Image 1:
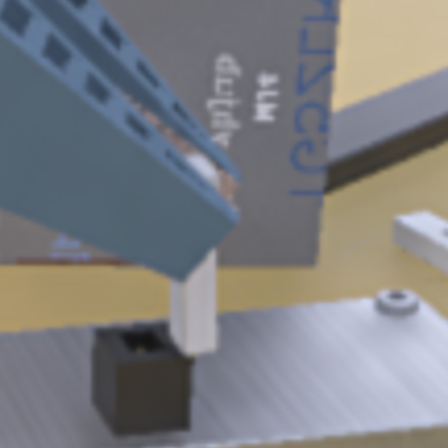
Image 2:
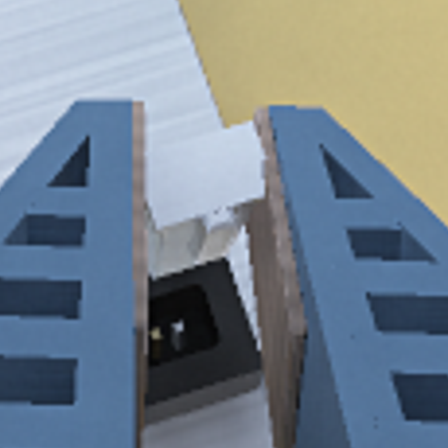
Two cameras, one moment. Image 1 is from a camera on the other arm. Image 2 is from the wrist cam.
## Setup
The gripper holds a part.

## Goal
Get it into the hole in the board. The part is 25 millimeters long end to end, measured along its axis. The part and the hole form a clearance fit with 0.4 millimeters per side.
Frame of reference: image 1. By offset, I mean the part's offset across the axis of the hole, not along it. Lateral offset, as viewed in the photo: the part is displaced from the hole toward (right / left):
Right

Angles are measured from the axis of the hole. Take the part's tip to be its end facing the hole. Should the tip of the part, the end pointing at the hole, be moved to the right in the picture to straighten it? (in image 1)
No

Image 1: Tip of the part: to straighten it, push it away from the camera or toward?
Toward

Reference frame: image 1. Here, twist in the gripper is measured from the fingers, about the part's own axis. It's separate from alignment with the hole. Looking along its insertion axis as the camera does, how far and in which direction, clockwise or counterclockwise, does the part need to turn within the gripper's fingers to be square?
It needs to turn 19° clockwise in the fingers.

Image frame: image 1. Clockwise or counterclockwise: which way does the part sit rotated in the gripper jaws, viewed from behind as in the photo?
Counterclockwise

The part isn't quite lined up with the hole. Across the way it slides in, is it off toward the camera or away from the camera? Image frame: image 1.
toward

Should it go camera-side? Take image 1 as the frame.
No.

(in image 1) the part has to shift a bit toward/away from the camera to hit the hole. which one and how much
away, 1 mm
